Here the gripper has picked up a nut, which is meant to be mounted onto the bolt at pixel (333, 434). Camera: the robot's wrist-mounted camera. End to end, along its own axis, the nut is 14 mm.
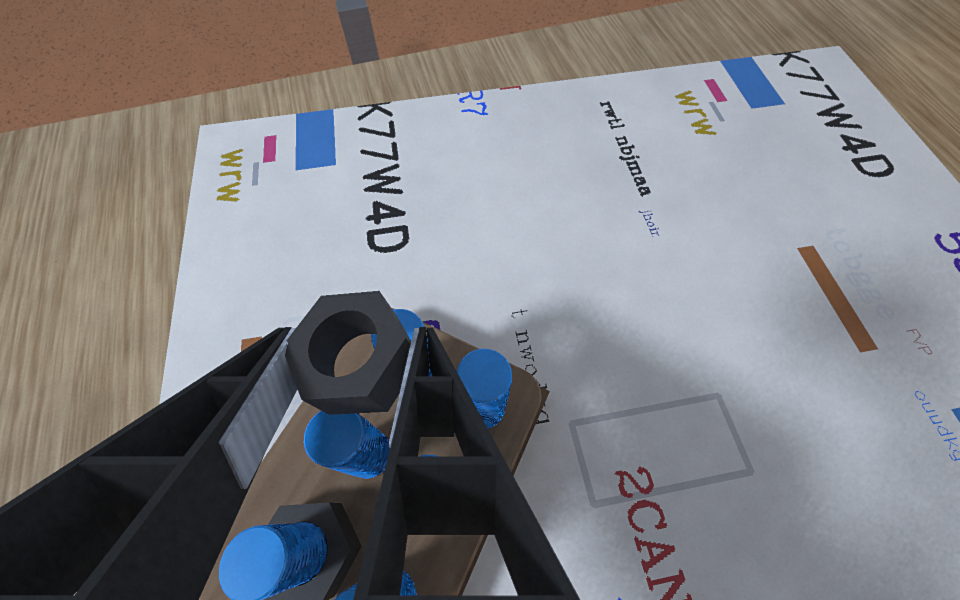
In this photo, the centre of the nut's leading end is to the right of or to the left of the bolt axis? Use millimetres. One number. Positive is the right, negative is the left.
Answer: +8.8

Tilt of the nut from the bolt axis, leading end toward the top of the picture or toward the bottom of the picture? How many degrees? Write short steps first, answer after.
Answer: Leading end at (364, 363)
10 mm back along its center line: (348, 348)
If it were straight, that would be at (354, 349)
The difference has a component of 1.6 px toward the top of the picture
At about 4.09 px/mm, that's 1.6 / 4.09 = 0.4 mm
Its back end leans asin(0.4 / 10) = 2° that way, so its leading end points toward the bottom of the picture
Answer: down, 2 degrees

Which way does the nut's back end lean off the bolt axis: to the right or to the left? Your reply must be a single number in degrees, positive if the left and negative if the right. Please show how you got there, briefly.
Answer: Leading end at (364, 363)
10 mm back along its center line: (348, 348)
If it were straight, that would be at (354, 349)
The difference has a component of 6.1 px to the left
At about 4.28 px/mm, that's 6.1 / 4.28 = 1.4 mm
Its back end leans asin(1.4 / 10) = 8° that way, so its leading end points to the right
Answer: +8

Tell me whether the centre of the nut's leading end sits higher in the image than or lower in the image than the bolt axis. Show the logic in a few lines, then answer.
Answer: Leading end at (364, 363), bolt at (333, 434)
Gap along the axis ≈ 10.3 mm
Pushed straight on, it lands at (373, 374)
Its miss has a component of 60.4 px toward the top of the picture
Scale that way ≈ 3.78 px/mm
Offset = 60.4 / 3.78 = 16.0 mm
Answer: higher

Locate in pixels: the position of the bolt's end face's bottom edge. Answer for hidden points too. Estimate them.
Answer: (328, 464)

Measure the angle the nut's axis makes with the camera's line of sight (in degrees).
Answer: 31 degrees

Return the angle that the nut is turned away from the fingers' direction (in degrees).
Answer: 61 degrees

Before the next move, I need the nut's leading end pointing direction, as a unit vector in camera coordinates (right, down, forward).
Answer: [0.14, 0.47, 0.87]

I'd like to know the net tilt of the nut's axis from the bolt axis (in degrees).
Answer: 9 degrees
